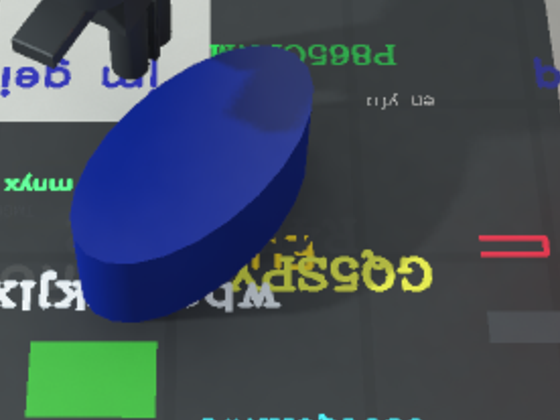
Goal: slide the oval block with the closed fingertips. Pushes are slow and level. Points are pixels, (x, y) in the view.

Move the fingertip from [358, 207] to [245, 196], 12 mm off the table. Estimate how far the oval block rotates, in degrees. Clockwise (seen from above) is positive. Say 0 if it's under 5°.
0
